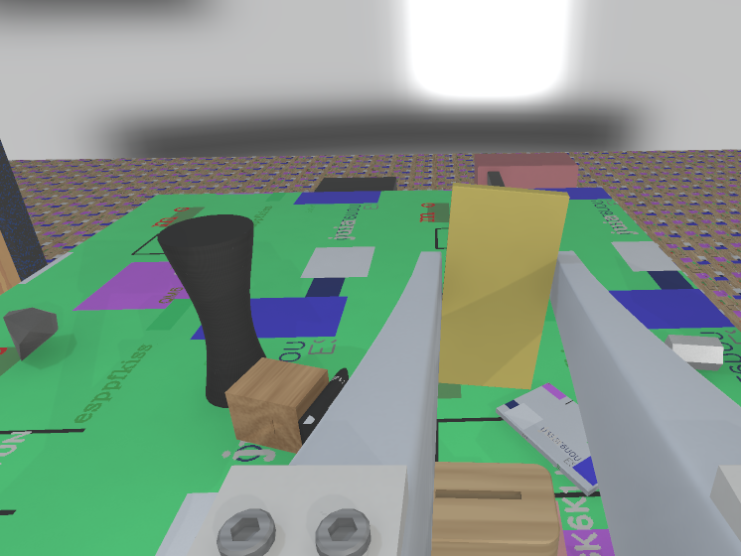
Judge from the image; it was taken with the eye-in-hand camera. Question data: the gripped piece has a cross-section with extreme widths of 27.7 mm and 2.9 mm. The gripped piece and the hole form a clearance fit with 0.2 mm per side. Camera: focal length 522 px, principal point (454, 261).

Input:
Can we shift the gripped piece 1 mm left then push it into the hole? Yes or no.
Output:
No. Tilt the gripped piece's upper end 6° left and 2° to the far side, pivoting on its tip. Then make that move, and push it straight in.
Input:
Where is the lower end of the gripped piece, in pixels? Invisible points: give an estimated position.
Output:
(482, 383)
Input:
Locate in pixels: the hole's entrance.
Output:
(478, 494)
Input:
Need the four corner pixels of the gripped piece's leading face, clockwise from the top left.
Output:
(435, 376), (529, 383), (530, 390), (434, 383)
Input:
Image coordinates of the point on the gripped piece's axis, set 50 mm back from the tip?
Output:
(505, 226)
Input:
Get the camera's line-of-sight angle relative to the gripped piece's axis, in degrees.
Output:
50°
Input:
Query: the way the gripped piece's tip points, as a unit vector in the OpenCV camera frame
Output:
[-0.09, 0.88, 0.47]
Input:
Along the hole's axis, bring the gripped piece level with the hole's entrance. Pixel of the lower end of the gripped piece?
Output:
(480, 494)
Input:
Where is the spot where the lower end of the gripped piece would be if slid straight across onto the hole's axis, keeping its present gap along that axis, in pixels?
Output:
(480, 382)
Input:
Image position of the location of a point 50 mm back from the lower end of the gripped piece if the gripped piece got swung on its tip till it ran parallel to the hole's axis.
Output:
(485, 221)
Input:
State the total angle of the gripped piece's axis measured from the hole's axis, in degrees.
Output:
6°
